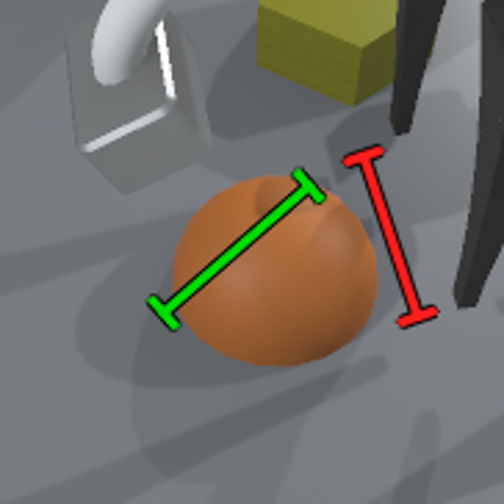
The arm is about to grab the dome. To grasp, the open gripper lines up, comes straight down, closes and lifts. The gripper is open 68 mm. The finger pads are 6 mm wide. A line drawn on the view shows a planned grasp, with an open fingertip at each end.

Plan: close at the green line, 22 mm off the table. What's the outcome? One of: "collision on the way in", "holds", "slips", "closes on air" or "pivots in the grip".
collision on the way in
